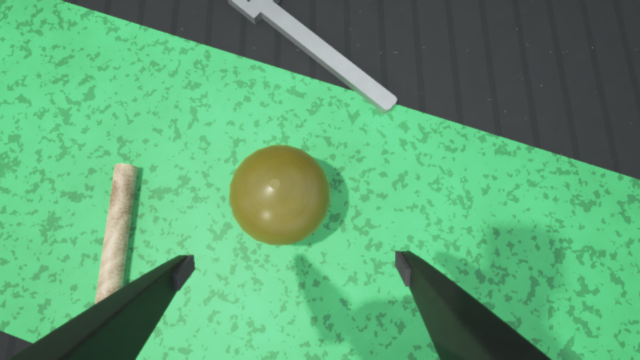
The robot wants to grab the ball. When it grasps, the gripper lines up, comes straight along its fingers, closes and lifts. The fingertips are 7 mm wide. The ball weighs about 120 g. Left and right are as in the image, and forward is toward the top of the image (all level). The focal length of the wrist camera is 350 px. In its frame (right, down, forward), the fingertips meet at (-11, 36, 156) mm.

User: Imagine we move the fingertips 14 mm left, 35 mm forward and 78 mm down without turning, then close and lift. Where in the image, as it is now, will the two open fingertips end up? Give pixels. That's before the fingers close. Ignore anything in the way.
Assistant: (217, 210) and (347, 207)

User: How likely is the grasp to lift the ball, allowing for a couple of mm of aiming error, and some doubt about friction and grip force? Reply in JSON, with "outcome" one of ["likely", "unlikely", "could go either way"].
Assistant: {"outcome": "could go either way"}
